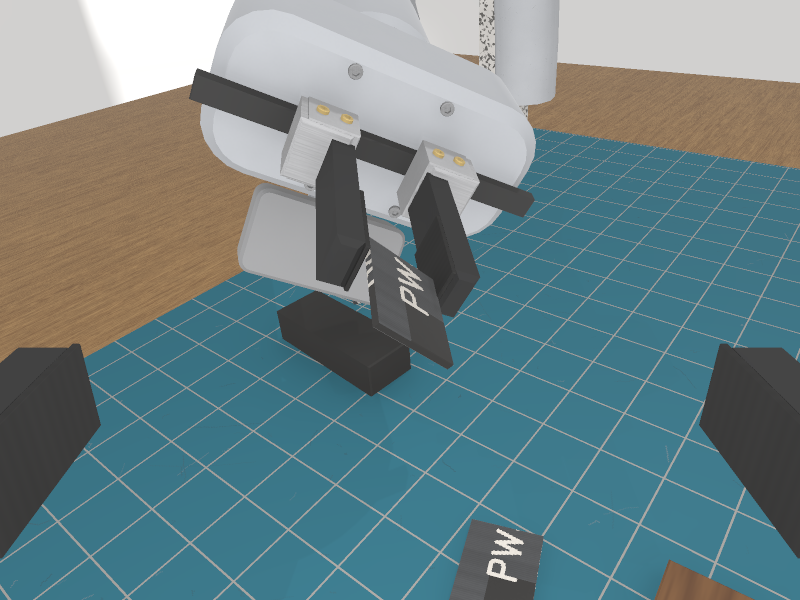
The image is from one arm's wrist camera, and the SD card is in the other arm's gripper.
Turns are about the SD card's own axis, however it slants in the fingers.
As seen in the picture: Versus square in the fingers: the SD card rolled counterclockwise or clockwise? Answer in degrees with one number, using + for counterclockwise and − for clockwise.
-18
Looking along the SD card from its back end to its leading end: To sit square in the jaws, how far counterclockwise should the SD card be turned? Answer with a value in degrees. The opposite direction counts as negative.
-18
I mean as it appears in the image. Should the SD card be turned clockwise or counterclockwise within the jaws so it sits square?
Counterclockwise
